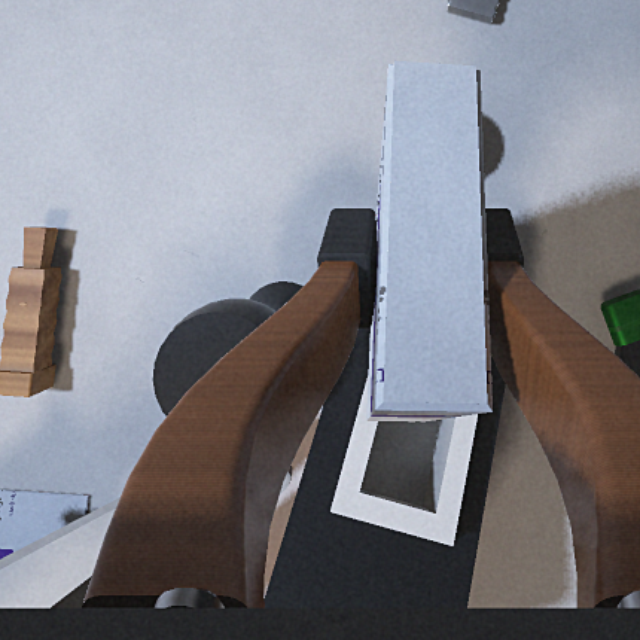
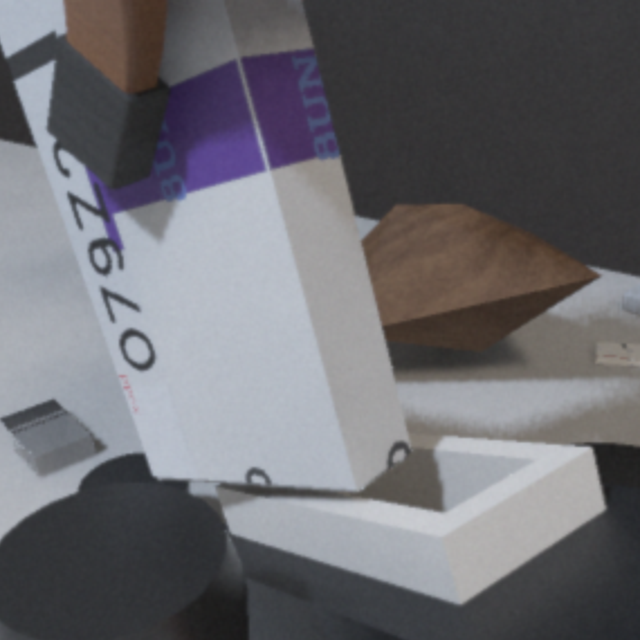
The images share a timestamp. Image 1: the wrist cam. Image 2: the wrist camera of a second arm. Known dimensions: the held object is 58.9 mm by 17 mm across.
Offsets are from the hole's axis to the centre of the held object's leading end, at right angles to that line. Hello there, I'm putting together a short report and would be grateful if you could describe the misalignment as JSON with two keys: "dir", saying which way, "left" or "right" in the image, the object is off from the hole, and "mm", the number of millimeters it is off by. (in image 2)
{"dir": "left", "mm": 19.8}

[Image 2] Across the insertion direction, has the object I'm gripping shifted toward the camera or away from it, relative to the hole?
It has shifted away from the camera.

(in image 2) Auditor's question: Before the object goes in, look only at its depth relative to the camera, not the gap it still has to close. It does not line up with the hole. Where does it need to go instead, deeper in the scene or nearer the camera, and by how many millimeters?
Nearer the camera, 8.0 mm

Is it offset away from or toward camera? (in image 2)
Away

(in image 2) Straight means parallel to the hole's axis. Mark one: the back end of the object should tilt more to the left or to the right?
left

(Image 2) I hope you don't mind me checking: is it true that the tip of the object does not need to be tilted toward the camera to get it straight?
No
